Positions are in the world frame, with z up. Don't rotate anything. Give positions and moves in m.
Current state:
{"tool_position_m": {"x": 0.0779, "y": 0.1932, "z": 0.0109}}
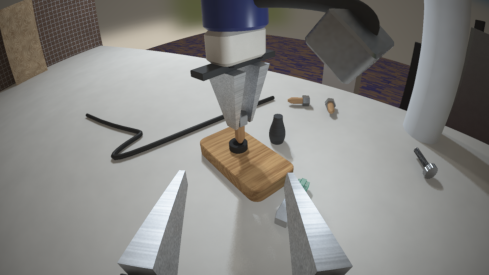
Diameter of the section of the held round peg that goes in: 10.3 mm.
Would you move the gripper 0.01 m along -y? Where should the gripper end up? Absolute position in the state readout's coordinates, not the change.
{"x": 0.0779, "y": 0.1832, "z": 0.0109}
